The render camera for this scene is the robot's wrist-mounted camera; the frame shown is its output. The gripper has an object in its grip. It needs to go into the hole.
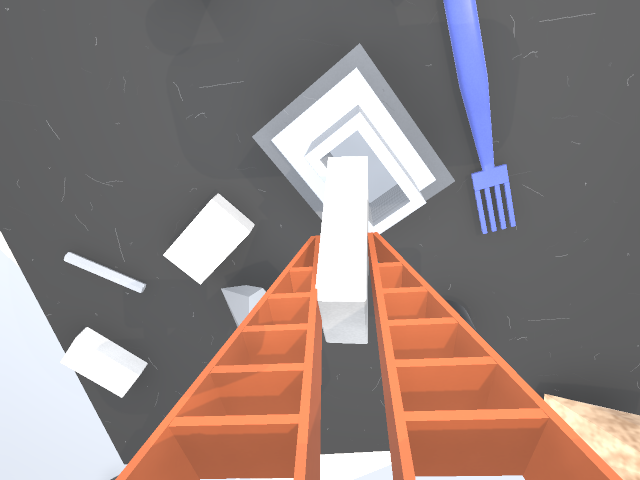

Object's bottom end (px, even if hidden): (350, 186)
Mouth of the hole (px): (365, 180)
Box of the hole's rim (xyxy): [319, 129, 410, 226]
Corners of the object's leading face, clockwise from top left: (329, 157), (366, 156), (367, 211), (336, 212)
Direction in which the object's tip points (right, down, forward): [0.08, -0.81, 0.59]
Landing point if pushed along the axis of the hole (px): (350, 178)
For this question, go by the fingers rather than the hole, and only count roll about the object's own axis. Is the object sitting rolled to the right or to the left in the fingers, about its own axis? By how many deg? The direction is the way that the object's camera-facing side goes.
Left, 1°
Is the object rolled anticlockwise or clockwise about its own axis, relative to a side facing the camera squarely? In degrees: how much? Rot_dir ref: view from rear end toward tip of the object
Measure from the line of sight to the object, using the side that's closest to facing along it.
Anticlockwise, 5°
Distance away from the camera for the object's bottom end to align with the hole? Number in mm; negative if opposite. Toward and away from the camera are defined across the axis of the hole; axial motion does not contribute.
1.3
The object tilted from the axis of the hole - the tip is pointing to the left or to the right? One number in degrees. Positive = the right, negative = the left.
4
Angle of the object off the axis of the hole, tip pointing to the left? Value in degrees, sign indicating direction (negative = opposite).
-4
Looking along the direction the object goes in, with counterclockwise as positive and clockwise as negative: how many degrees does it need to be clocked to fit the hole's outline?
35°
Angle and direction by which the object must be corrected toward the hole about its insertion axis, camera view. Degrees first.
35° counterclockwise
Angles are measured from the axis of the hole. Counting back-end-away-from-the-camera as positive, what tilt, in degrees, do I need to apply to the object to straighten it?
-31 degrees
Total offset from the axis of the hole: 6.0 mm
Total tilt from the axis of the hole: 31°
